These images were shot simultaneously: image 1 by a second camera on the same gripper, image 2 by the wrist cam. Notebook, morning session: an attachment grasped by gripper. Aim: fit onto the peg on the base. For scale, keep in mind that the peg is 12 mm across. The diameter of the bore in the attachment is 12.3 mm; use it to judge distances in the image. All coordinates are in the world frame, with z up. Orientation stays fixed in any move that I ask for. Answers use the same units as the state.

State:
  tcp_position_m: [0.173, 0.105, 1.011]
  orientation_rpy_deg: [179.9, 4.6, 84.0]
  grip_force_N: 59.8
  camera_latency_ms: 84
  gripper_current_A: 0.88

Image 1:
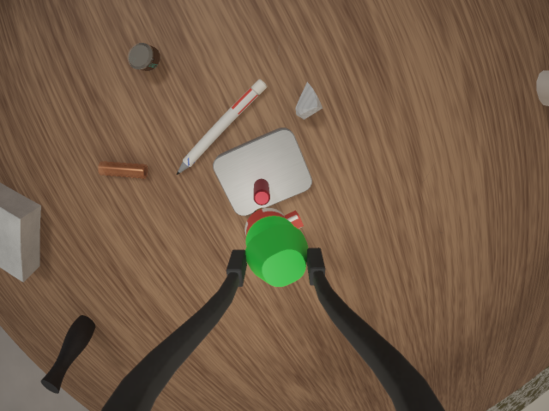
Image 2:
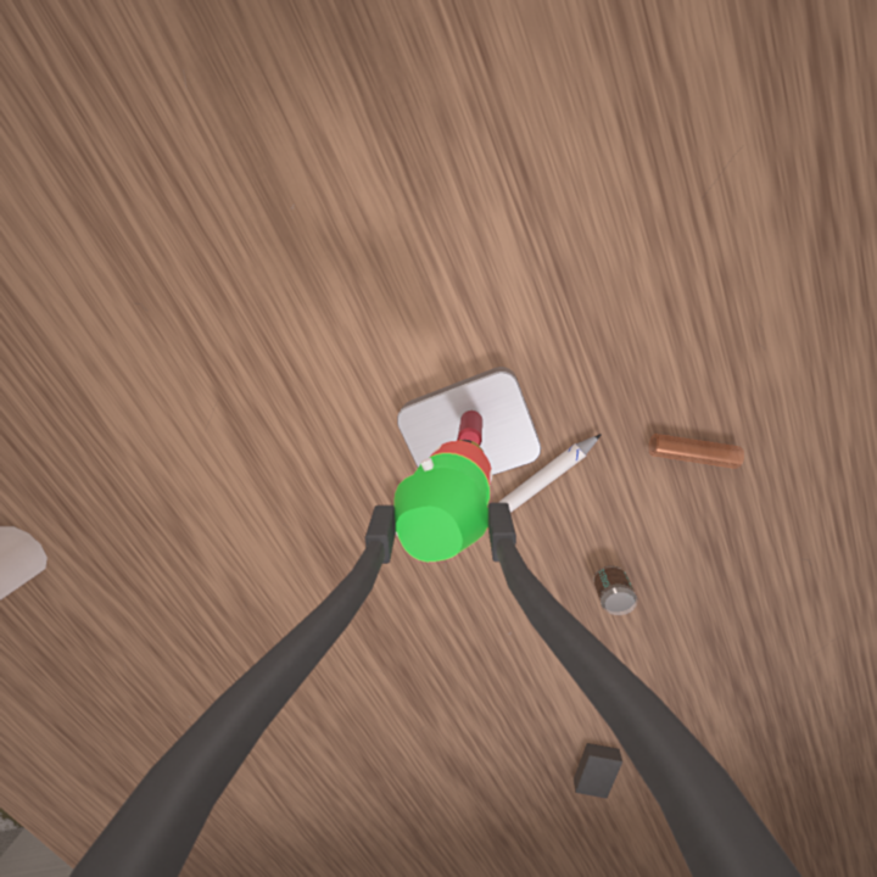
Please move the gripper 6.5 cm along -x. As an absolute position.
[0.108, 0.105, 1.011]
